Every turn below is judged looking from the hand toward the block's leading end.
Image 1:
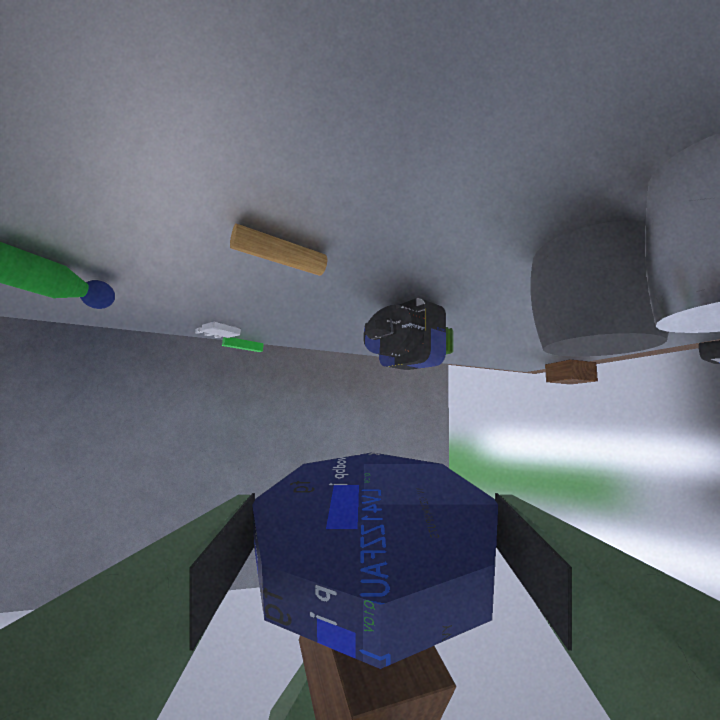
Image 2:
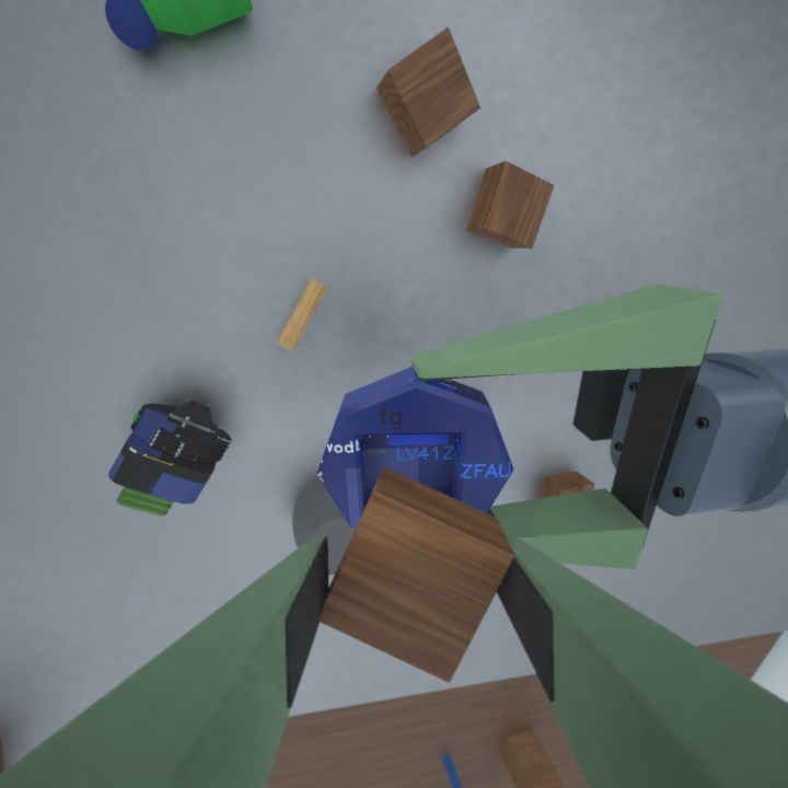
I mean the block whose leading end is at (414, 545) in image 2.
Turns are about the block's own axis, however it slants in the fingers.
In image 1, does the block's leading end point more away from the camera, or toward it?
Toward
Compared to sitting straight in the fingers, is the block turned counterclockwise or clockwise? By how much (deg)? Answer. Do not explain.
Clockwise, 25.4°
